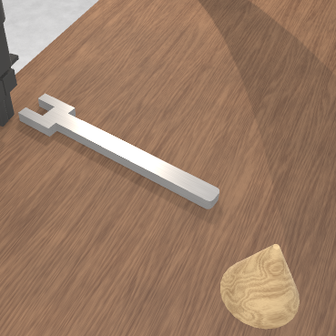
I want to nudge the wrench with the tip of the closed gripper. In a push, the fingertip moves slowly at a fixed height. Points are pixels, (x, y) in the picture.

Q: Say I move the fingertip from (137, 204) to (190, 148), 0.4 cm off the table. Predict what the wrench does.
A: It slides, and turns counterclockwise by about 30° (seen from above).
